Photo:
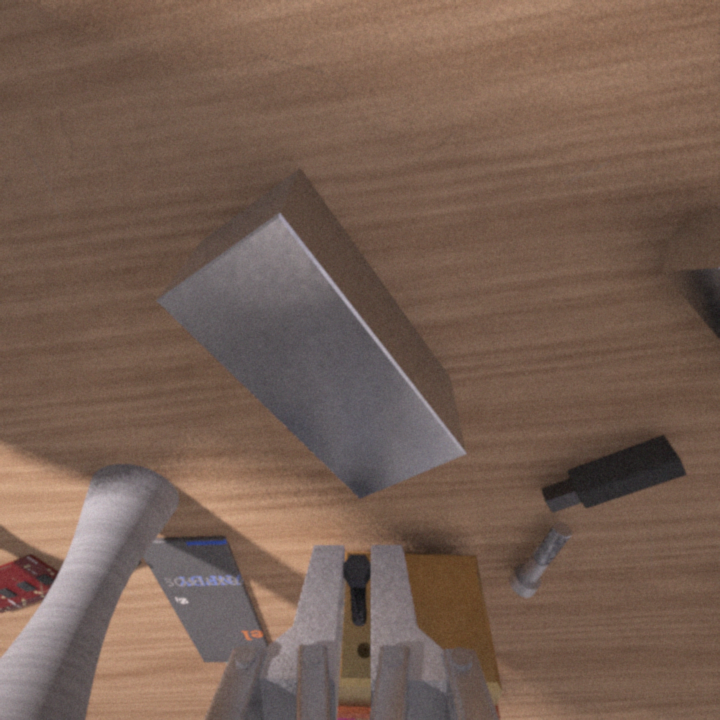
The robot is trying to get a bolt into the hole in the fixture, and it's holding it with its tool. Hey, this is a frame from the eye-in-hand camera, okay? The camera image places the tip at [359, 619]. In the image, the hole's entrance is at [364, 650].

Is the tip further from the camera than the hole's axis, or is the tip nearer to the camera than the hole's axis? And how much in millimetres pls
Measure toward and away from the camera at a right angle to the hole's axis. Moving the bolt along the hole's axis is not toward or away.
4.6 mm nearer

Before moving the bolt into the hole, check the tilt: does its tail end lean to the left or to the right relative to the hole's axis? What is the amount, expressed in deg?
2° left

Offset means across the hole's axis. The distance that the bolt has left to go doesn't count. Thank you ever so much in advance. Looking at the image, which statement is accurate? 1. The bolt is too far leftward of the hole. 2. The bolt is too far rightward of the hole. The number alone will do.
1

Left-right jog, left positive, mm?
-2.3 mm

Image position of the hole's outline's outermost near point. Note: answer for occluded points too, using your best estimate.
[364, 658]

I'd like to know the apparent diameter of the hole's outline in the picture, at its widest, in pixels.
16

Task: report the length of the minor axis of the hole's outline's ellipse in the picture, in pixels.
15

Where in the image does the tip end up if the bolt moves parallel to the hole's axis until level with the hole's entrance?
[357, 663]

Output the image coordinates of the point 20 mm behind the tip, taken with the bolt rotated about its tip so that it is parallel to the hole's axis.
[360, 585]

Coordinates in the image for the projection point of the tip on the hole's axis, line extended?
[366, 605]

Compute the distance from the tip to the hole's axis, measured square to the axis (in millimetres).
5.1
